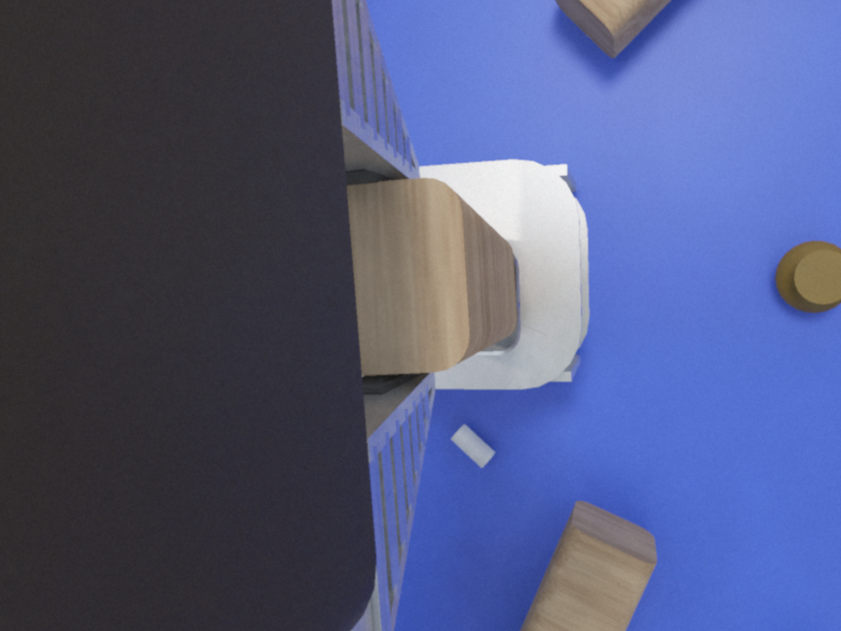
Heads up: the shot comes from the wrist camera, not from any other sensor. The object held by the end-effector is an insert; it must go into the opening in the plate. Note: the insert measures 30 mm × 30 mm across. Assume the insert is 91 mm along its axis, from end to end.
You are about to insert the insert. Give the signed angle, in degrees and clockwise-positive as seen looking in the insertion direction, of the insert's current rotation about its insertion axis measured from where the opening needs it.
-2°
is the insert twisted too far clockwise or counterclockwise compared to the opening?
counterclockwise
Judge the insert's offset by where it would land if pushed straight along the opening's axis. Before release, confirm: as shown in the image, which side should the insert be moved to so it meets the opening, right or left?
Left
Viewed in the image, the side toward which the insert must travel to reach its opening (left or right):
Left
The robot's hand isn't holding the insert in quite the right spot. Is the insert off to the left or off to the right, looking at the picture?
It's off to the right.
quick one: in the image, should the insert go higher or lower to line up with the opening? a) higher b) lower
b
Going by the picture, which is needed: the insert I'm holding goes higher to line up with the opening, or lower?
lower
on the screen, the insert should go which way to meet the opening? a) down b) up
a
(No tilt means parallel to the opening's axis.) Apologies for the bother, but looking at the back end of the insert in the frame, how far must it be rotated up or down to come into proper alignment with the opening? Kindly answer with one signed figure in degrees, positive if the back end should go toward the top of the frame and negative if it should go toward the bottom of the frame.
-3°
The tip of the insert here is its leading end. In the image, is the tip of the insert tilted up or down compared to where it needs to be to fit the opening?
down
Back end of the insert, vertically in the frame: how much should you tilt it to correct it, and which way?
3°, down
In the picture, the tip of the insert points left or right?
left
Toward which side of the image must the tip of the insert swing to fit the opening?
Right
